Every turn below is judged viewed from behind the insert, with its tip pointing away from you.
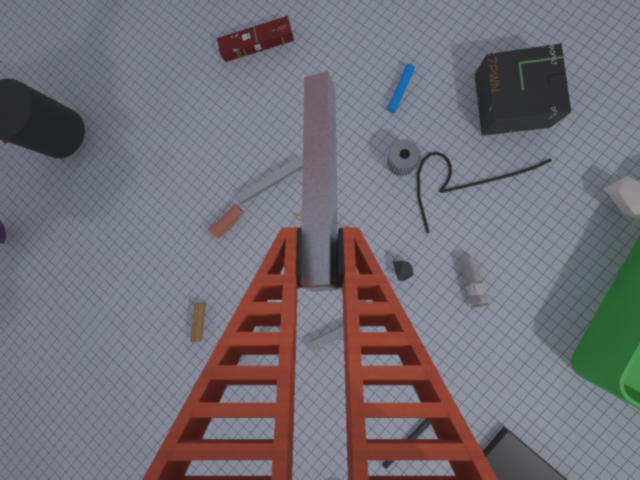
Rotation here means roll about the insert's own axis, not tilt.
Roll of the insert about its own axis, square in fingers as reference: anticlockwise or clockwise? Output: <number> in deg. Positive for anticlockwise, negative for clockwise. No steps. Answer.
19

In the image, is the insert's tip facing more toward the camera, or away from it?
away
